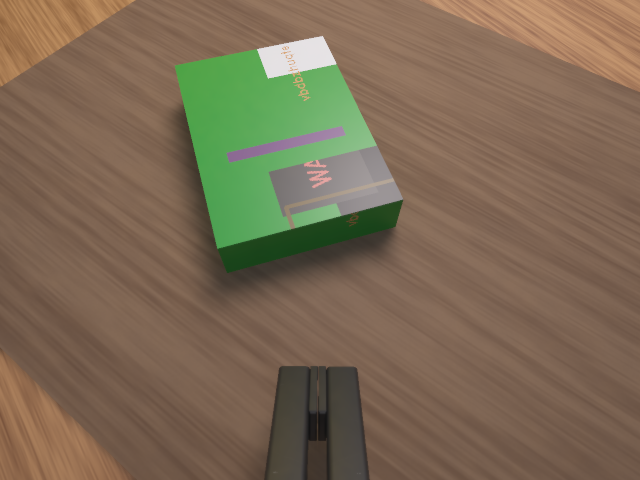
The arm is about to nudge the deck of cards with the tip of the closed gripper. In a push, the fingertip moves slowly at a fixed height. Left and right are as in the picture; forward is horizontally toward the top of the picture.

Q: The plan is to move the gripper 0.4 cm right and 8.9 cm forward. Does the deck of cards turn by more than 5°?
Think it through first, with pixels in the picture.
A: The push goes from (318, 379) to (327, 150).
In the picture, it goes mostly up.
The center of mass is at (279, 142). Projected to the push's height, it's at (278, 133).
The push's line passes right of the center of mass.
Pushing up, right of the center of mass, turns it counterclockwise.
Answer: Yes.

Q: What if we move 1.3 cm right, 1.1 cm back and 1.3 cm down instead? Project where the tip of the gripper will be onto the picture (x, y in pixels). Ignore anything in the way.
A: (359, 423)

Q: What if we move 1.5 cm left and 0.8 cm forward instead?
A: (268, 353)

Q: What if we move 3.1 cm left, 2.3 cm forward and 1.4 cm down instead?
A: (230, 320)

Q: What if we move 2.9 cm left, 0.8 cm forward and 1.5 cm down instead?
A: (232, 364)
